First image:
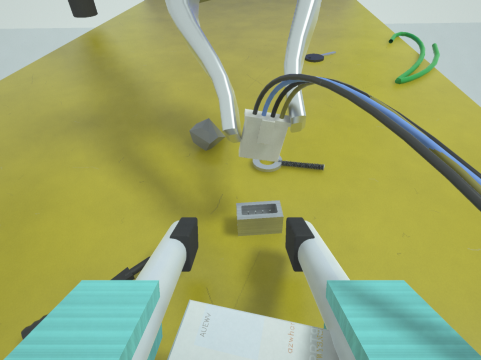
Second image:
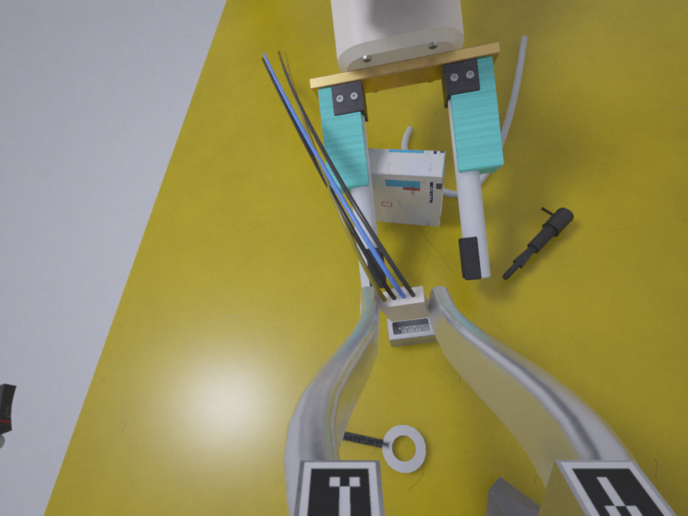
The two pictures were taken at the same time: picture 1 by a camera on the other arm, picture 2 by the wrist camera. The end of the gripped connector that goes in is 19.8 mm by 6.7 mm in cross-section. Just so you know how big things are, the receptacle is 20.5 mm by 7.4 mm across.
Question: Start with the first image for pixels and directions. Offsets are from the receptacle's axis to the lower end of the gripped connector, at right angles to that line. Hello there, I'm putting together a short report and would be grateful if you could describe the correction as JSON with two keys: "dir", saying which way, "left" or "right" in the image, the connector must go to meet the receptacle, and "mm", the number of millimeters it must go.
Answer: {"dir": "right", "mm": 1.0}

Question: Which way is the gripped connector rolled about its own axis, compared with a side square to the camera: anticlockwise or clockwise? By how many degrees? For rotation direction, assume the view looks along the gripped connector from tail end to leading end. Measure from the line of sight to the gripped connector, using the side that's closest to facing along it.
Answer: Anticlockwise, 10.9 degrees

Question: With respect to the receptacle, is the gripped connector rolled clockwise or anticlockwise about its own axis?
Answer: Clockwise

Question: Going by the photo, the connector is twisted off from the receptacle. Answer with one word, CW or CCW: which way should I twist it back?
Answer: CCW

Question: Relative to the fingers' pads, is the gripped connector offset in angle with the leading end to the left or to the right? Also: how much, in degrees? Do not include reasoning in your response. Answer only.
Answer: Left, 21.8 degrees

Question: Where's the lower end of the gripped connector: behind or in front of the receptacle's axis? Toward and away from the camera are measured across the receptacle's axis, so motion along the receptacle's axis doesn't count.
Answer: Behind

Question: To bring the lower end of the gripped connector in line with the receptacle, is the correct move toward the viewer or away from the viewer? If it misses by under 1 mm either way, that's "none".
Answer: Toward
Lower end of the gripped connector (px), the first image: (257, 156)
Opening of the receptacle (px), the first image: (259, 209)
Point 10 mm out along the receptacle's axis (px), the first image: (259, 196)
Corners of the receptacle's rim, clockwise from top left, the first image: (241, 205), (275, 203), (277, 212), (241, 215)
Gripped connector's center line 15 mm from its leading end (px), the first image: (264, 130)
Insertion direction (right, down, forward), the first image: [0.03, 0.75, 0.66]
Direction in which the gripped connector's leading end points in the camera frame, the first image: [-0.17, 0.76, 0.63]
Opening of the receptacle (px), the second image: (410, 326)
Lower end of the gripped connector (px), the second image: (410, 312)
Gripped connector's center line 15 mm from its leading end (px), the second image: (403, 303)
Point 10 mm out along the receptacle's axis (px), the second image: (410, 320)
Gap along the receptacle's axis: 34.7 mm
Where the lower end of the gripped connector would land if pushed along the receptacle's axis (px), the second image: (412, 333)
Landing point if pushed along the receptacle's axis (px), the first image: (257, 203)
